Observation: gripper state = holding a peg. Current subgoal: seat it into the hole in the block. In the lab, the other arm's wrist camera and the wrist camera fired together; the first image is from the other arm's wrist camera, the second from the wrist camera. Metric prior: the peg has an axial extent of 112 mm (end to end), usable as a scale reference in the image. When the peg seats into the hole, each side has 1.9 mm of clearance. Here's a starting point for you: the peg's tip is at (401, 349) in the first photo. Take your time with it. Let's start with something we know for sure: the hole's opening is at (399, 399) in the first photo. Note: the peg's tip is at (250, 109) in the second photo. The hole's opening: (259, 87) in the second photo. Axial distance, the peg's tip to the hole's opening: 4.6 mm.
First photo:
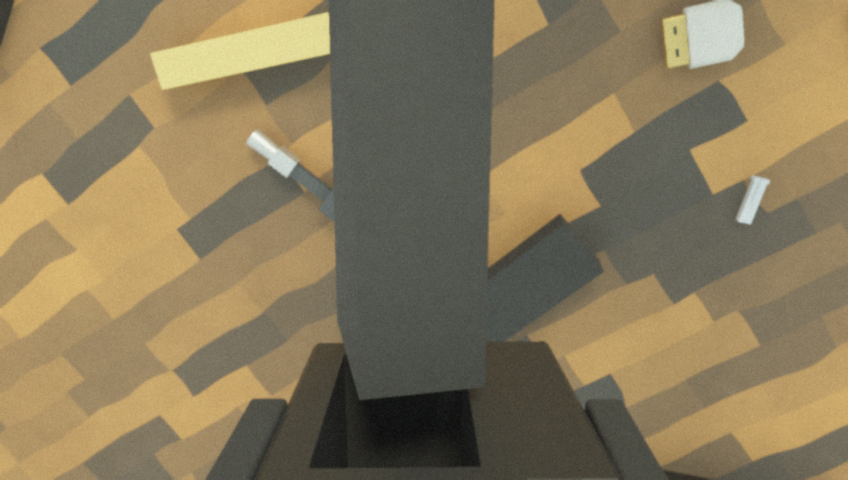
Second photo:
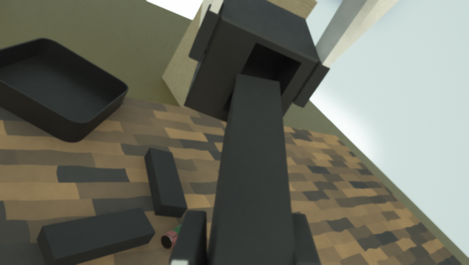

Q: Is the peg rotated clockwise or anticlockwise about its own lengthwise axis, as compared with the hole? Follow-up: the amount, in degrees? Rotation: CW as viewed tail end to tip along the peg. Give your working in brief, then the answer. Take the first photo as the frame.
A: Across its tip, its midline runs from (346, 354) to (453, 345)
Matched to the hole, that would run from (346, 349) to (455, 349)
So it's rolled about 13° anticlockwise
Answer: 13° anticlockwise
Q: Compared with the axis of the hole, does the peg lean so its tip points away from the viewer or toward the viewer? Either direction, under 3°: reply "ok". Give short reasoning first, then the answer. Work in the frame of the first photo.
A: If it were straight, the peg would be seen about 68° from end-on
It's seen about 68° from end-on
Its tail end leans 68 - 68 = 0°
Answer: ok
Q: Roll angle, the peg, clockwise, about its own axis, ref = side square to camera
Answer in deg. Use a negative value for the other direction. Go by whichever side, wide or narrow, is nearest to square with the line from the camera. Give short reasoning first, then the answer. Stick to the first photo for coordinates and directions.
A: Across its tip, its midline runs from (346, 354) to (453, 345)
Square to the camera, that would run from (346, 350) to (455, 349)
So it's rolled about 11° anticlockwise
Answer: -11
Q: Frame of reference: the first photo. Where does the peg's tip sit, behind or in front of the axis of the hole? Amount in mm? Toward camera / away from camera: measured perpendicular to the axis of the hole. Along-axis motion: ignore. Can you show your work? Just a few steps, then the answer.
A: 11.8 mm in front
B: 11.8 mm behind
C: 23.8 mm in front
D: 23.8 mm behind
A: The first photo: tip at (401, 349), hole at (399, 399)
The second photo: tip at (250, 109), hole at (259, 87)
Let g be the gap along the axis, d the offset away from the first photo's camera, and s the offset to the right in the first photo
s ≈ 0.4 mm
In the first photo it looks 9.4 mm out along the axis: 0.89 g + 0.45 d = 9.4
In the second photo it looks 11.4 mm out along the axis: 0.48 g + 0.79 d - 0.37 s = 11.4
Solving: g = 4.6 mm, d = 11.8 mm
Answer: B
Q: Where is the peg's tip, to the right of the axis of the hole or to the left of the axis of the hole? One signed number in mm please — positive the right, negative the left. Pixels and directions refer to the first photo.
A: 0.4
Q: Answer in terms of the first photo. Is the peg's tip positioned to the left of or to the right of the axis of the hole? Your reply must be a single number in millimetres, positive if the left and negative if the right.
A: -0.4
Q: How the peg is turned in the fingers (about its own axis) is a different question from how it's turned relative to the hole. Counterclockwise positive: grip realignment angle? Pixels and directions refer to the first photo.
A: +11°
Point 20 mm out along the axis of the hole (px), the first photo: (397, 291)
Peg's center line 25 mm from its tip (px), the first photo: (400, 222)
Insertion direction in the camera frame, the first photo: [0.01, 0.98, 0.21]
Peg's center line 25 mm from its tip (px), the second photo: (248, 138)
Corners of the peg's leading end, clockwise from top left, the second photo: (237, 73), (279, 81), (261, 141), (224, 134)
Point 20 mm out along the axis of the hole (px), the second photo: (260, 108)
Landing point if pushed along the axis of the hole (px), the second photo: (250, 105)
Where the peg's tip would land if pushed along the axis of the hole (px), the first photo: (401, 372)
